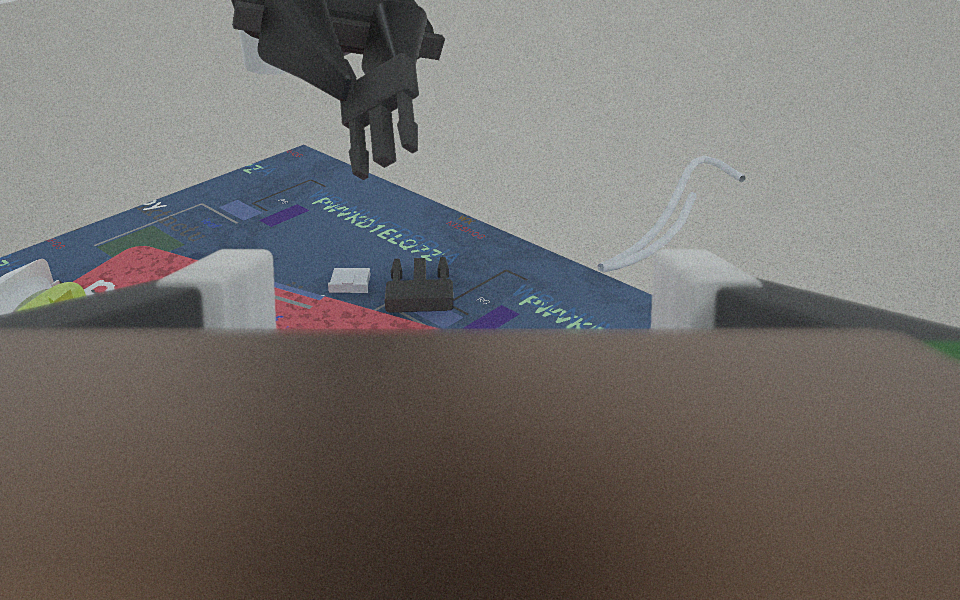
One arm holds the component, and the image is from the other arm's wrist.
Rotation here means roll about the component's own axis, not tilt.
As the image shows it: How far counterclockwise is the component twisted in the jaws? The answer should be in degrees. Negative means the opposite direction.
-31
